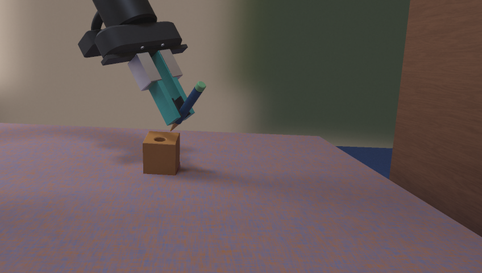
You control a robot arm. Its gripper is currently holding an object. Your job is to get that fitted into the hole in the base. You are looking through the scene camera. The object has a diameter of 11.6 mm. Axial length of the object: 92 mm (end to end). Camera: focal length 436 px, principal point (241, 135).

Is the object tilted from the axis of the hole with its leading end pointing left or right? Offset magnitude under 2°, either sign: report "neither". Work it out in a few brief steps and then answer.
Leading end at (170, 131)
50 mm back along its center line: (186, 106)
If it were straight, that would be at (170, 95)
The difference has a component of 16.0 px right
At about 0.78 px/mm, that's 16.0 / 0.78 = 20.5 mm
Its rear end leans asin(20.5 / 50) = 24° that way, so its leading end points left
Answer: left

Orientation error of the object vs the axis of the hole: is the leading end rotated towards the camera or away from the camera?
away
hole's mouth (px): (160, 139)
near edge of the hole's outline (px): (160, 141)
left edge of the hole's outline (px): (154, 139)
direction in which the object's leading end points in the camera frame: [-0.52, 0.61, 0.60]
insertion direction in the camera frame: [-0.06, 0.93, 0.37]
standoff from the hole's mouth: 8.1 mm
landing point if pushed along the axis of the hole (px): (170, 136)
